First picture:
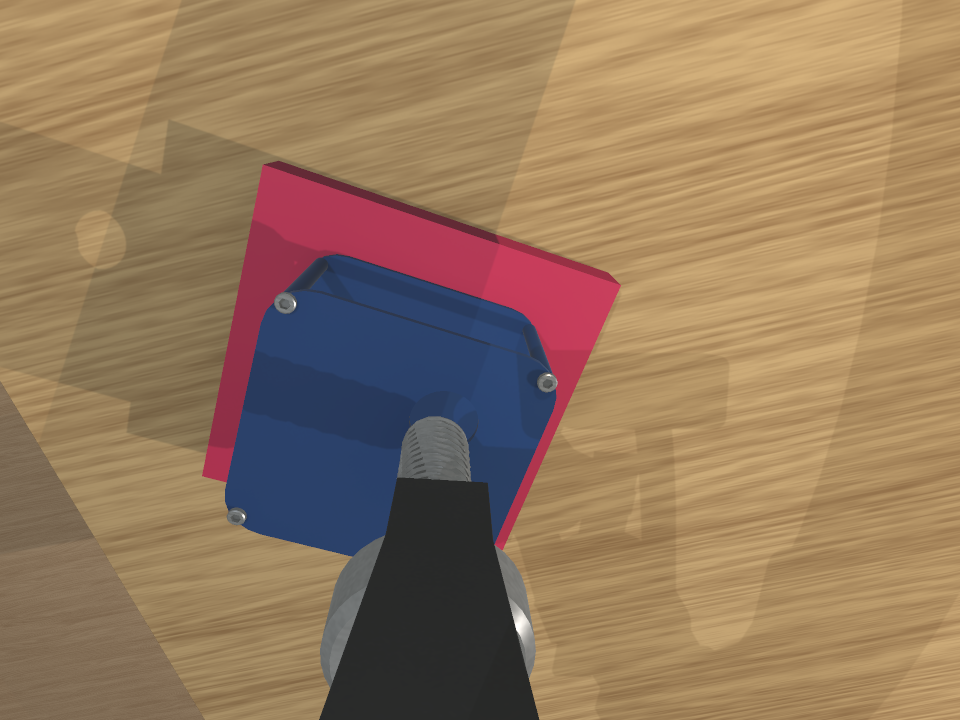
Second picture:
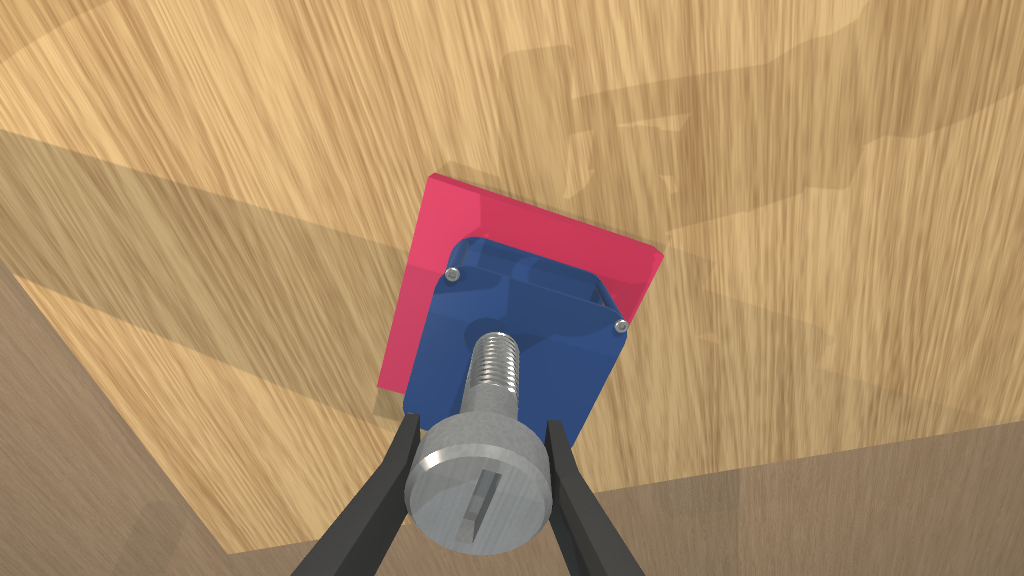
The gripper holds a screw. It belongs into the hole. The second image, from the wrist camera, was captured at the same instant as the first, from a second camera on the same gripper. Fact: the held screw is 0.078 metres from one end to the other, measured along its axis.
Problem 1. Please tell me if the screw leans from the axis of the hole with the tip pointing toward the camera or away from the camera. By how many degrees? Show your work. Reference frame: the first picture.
If it were straight, the screw would be seen about 31° from end-on
It's seen about 29° from end-on
Its back end leans 31 - 29 = 2° toward the camera, so its tip points away from the camera
Final answer: away, 2°
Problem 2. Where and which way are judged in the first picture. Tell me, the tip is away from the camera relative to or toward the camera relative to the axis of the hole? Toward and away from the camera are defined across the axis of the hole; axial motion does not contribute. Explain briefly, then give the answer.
The first picture: tip at (435, 444), hole at (443, 422)
The second picture: tip at (496, 351), hole at (487, 339)
Let g be the gap along the axis, d the offset away from the first picture's camera, and s the offset to the right in the first picture
s ≈ -2.2 mm
In the first picture it looks 6.7 mm out along the axis: 0.48 g + 0.88 d + 0.01 s = 6.7
In the second picture it looks 4.5 mm across the axis (right is positive): 1.0 d - 0.05 s = 4.5
Solving: g = 6.0 mm, d = 4.4 mm
Final answer: away
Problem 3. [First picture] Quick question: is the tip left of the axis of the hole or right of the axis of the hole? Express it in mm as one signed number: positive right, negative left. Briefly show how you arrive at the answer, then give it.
Tip at (435, 444), hole at (443, 422)
Gap along the axis ≈ 6.0 mm
Pushed straight in, it lands at (435, 434)
Its miss has a component of 7.2 px left
Scale that way ≈ 3.25 px/mm
Offset = 7.2 / 3.25 = 2.2 mm
Final answer: -2.2
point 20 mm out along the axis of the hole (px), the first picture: (442, 457)
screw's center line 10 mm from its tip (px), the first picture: (434, 461)
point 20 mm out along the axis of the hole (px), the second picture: (484, 364)
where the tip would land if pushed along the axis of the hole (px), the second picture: (497, 343)
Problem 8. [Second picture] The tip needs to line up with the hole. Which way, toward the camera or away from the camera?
toward
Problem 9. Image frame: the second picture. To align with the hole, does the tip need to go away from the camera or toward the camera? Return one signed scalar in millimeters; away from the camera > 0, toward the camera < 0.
-2.1
